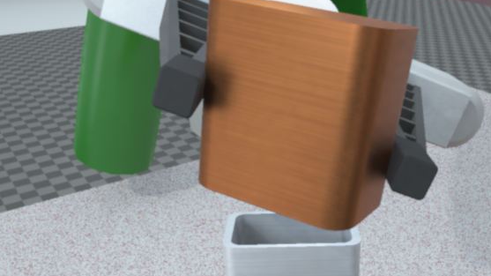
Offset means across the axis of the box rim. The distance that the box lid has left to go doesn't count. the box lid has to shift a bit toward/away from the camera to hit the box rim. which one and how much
away, 2.6 mm

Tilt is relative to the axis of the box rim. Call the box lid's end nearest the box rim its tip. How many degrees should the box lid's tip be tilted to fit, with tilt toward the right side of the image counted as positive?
8.6°

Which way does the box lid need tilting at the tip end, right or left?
Right

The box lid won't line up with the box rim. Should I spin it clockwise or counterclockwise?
Spin it 29.3° counterclockwise.

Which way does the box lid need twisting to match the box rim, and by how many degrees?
Counterclockwise, 29.3°

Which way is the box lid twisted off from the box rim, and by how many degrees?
Clockwise, 29.3°

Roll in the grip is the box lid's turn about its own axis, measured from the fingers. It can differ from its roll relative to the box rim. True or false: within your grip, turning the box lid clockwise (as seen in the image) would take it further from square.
True
